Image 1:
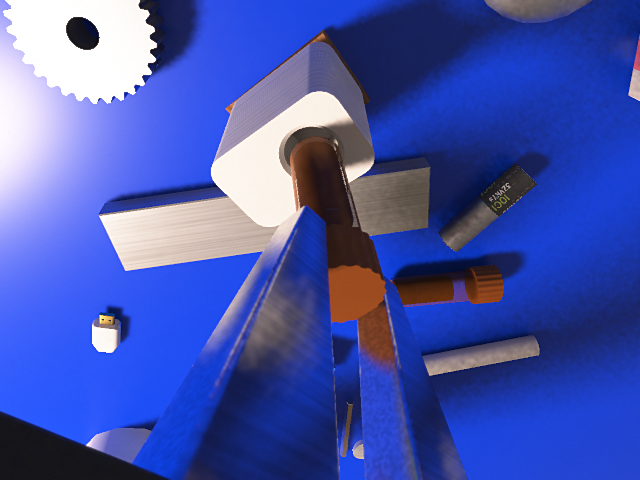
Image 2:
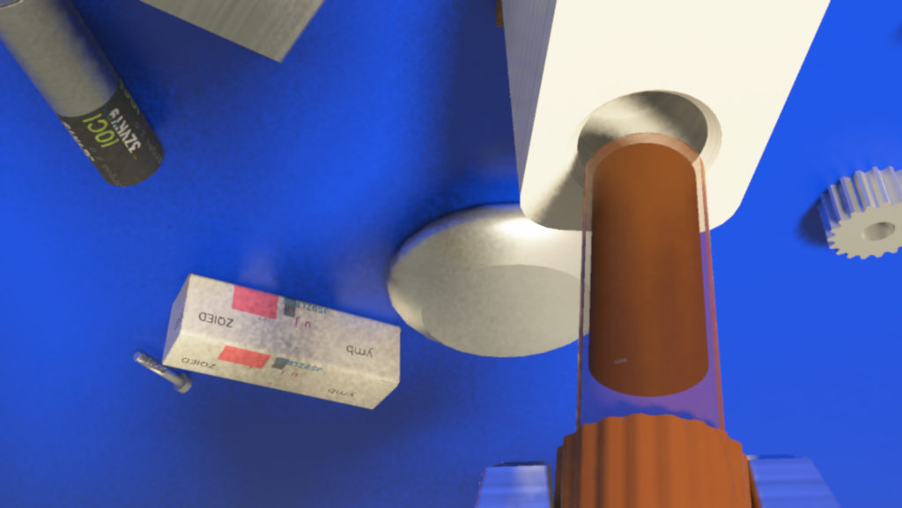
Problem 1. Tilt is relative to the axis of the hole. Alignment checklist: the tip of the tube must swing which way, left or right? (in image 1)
right
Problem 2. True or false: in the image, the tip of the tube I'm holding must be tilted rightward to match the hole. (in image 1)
True
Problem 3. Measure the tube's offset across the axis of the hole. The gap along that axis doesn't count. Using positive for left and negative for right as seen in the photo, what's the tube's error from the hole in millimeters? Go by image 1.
-1 mm
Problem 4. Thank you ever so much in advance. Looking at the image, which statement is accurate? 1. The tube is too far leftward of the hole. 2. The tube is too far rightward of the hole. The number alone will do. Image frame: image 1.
2
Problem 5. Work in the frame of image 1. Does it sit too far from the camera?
No.
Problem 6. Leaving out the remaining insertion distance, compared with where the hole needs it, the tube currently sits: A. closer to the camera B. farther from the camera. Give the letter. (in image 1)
A
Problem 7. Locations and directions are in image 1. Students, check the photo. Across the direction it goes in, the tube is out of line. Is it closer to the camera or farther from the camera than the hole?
Closer
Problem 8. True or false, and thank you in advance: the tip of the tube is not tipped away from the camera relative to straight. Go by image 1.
True
